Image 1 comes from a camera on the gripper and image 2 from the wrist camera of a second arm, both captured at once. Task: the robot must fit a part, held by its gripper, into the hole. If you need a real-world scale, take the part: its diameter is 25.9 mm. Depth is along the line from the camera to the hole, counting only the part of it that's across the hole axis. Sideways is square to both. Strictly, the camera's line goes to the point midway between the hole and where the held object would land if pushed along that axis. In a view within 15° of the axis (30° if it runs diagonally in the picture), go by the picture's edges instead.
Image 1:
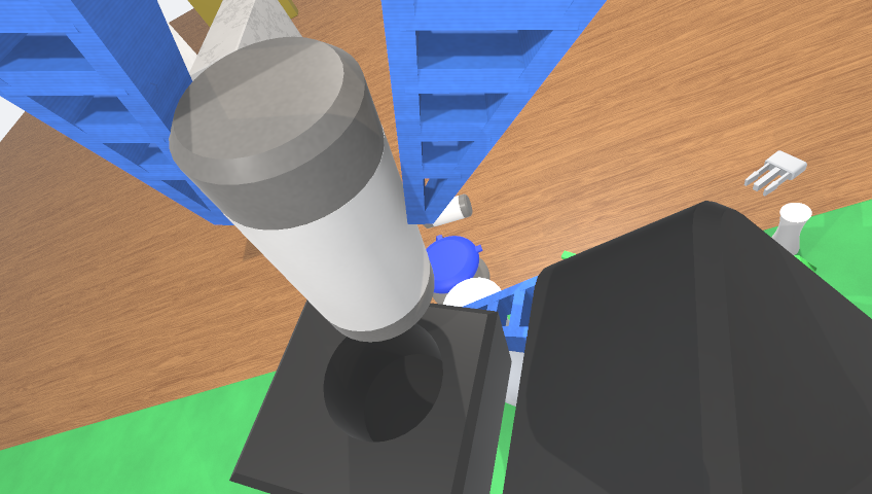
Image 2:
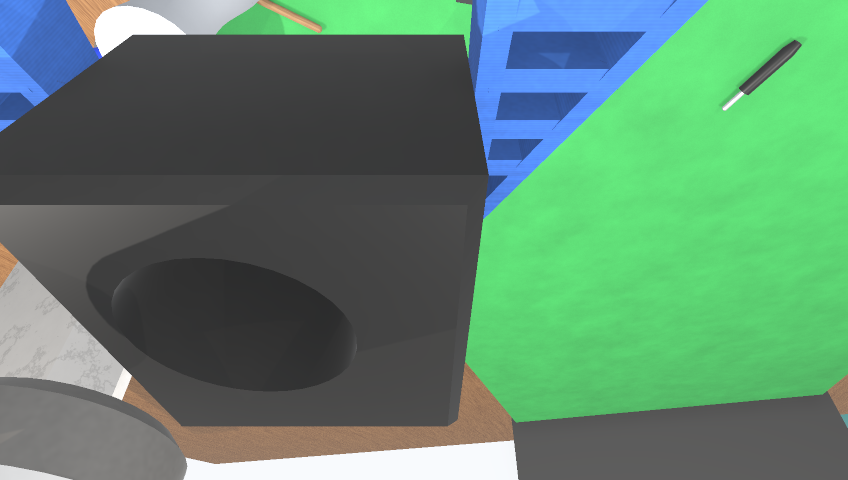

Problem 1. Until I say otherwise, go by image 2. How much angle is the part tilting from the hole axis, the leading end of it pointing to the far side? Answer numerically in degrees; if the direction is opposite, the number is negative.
4
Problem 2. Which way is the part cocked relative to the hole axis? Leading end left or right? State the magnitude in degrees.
Right, 2°
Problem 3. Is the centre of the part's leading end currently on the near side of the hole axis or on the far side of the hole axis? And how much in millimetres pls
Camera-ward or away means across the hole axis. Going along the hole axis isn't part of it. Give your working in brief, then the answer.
Image 2: leading end at x=69, y=432, hole at x=241, y=337
Image 1: leading end at x=380, y=291, hole at x=381, y=375
Let g be the gap along the axis, d the offset away from image 2's camera, and s the offset to the right in image 2
s ≈ -12.5 mm
In image 2 it looks 14.1 mm out along the axis: 0.86 g + 0.5 d + 0.06 s = 14.1
In image 1 it looks 13.0 mm out along the axis: 0.45 g + 0.89 d + 0.09 s = 13.0
Solving: g = 11.4 mm, d = 10.1 mm
Final answer: Far side, 10.1 mm
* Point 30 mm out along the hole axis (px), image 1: x=325, y=322
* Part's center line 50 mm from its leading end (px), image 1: x=279, y=126
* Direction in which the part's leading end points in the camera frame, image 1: [0.16, 0.50, 0.85]
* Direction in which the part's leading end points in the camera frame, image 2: [-0.02, -0.65, 0.76]
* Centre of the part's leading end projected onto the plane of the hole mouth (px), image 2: x=120, y=343
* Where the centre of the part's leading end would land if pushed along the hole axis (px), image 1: x=396, y=312
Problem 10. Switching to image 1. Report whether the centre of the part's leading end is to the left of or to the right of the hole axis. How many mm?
Right, 2.6 mm
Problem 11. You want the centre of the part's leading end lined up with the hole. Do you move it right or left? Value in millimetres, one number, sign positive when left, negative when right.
2.6
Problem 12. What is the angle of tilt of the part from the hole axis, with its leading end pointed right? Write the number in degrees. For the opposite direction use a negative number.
-4
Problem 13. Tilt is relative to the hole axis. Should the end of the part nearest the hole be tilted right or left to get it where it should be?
right
